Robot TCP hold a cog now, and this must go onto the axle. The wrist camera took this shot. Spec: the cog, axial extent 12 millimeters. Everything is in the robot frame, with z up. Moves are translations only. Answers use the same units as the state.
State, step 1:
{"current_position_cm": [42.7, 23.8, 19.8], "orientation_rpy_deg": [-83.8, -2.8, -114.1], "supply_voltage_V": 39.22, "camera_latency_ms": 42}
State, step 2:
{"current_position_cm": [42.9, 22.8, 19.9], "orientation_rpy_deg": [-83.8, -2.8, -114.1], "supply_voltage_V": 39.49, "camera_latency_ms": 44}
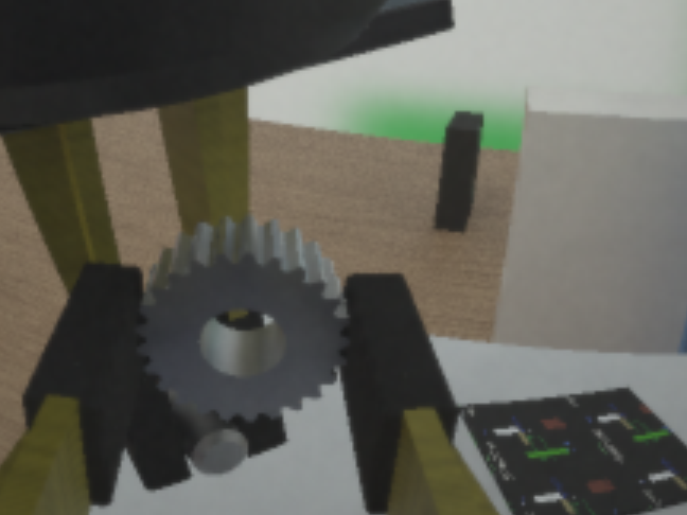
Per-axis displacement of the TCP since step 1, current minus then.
[0.2, -1.0, 0.1]
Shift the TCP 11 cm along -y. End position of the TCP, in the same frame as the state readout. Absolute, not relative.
[42.9, 11.8, 19.9]
